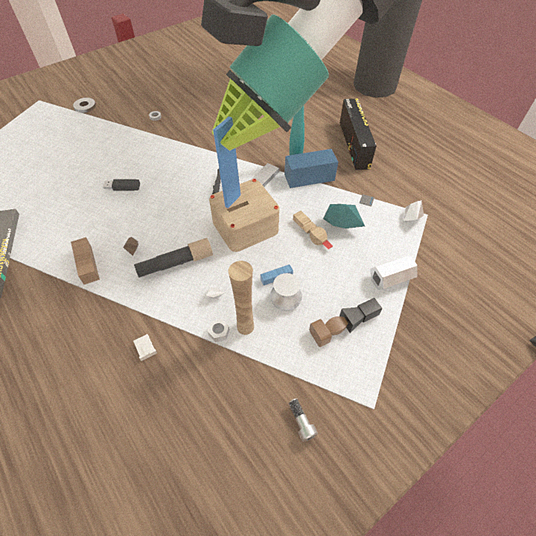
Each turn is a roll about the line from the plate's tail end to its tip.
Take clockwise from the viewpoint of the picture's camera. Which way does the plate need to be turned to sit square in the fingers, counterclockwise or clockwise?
Clockwise
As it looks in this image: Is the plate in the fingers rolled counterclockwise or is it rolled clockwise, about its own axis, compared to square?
Counterclockwise
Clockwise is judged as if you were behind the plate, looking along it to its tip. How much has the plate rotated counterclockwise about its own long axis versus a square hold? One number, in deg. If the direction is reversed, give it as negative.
28
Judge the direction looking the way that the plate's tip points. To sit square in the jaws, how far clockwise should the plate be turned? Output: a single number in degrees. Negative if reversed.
28
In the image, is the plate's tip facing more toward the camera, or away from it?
Away
